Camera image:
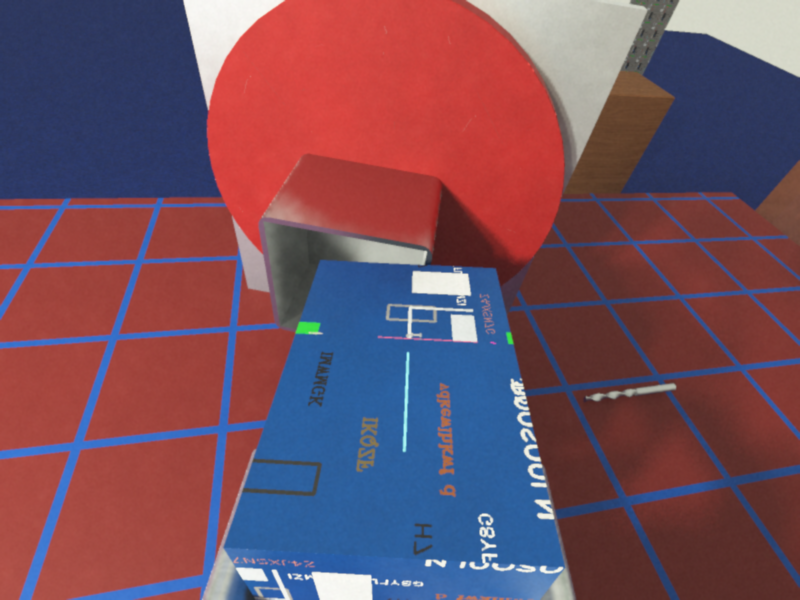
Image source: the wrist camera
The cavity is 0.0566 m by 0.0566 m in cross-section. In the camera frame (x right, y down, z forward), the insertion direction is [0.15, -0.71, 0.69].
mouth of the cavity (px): (343, 293)
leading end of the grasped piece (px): (404, 327)
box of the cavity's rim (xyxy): [263, 221, 427, 350]
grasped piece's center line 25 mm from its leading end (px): (401, 387)
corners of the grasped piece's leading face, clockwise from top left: (320, 259), (495, 268), (471, 381), (333, 374)
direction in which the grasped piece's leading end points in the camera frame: [0.04, -0.64, 0.77]
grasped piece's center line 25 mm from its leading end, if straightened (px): (392, 392)
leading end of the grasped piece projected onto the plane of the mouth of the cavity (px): (412, 285)

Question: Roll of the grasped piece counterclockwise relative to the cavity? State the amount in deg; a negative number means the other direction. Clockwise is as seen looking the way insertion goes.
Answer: 5

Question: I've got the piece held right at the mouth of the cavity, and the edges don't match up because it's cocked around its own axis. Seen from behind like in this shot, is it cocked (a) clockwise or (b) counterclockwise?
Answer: b

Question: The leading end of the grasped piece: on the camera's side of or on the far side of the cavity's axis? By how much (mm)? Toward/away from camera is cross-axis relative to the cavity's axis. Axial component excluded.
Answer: 14.1 mm to the camera's side

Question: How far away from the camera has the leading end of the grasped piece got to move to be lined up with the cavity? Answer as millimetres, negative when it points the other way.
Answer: 14.1

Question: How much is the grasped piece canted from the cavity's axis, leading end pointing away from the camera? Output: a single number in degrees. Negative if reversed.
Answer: 8

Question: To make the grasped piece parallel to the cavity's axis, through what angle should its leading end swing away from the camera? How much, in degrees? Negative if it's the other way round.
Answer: -8

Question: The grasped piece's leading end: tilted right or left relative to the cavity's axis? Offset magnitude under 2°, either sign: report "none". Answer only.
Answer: left

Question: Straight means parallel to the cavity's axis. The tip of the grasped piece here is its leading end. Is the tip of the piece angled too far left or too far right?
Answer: Too far left
